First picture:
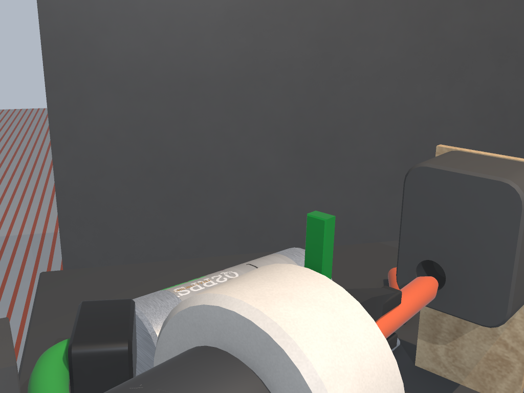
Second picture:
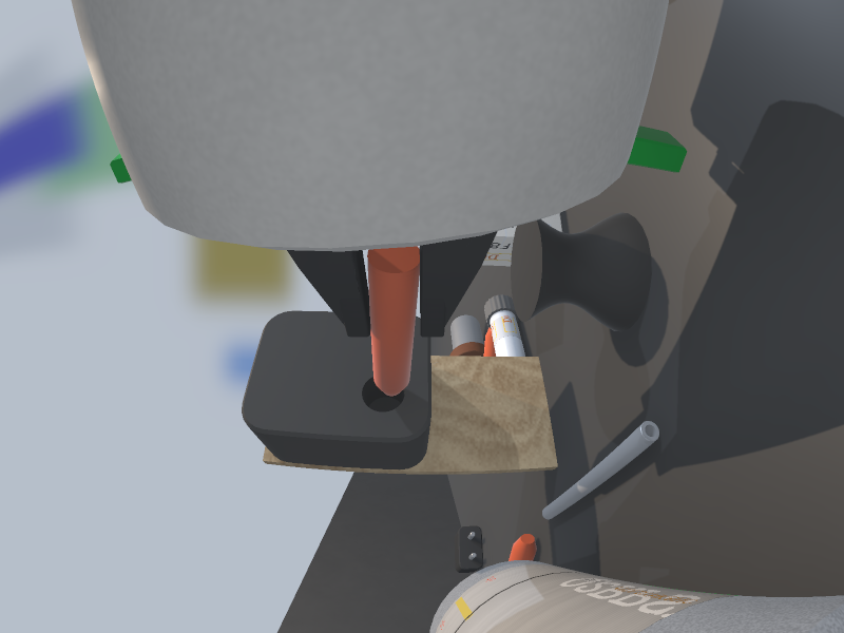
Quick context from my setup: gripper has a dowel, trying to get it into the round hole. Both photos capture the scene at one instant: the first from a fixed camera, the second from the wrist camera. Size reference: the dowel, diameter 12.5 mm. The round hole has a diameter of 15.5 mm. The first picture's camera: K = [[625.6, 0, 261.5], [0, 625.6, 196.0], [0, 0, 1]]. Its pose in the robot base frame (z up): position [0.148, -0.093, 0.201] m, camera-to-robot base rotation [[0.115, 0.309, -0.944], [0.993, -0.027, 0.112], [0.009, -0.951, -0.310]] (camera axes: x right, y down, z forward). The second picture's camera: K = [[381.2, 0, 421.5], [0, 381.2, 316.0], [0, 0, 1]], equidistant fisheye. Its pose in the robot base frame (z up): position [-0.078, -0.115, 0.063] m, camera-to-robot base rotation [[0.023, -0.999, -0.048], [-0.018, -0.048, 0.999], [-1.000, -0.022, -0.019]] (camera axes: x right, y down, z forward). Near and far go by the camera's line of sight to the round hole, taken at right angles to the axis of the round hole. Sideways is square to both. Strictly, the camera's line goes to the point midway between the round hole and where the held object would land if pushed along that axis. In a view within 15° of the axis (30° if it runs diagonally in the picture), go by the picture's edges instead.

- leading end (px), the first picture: (431, 283)
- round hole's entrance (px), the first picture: (430, 275)
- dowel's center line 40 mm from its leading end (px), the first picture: (388, 317)
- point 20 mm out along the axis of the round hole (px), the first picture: (410, 289)
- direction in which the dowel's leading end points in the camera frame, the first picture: [0.66, -0.27, 0.70]
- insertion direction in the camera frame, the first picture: [0.66, -0.23, 0.72]
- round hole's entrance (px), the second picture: (383, 392)
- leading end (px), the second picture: (391, 387)
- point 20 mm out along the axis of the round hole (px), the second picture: (379, 362)
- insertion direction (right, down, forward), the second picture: [-0.03, 0.64, 0.77]
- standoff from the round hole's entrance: 1.3 mm
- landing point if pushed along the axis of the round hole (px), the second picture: (391, 389)
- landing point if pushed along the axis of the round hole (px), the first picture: (432, 282)
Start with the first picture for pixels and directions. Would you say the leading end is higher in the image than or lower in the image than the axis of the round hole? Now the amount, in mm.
lower, 3.1 mm
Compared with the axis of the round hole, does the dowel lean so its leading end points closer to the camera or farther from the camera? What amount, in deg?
closer, 2 deg
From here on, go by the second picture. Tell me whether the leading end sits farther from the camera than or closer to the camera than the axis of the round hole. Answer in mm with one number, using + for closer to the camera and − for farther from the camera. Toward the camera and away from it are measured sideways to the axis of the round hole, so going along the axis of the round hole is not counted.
-1.1
